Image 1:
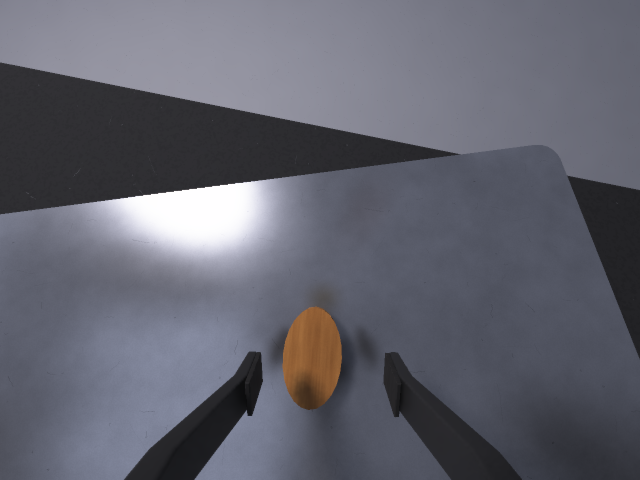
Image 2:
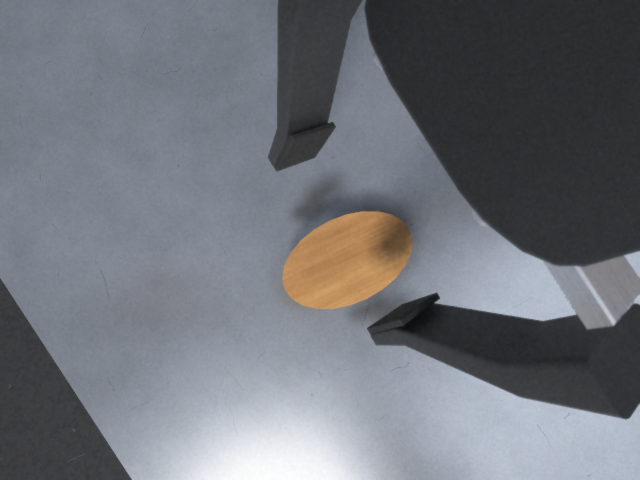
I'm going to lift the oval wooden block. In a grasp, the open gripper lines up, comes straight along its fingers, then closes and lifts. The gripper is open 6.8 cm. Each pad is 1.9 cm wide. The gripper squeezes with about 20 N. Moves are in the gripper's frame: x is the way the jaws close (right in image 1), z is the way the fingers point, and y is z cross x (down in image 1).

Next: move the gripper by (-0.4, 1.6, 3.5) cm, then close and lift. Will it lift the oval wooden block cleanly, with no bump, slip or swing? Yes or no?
Yes
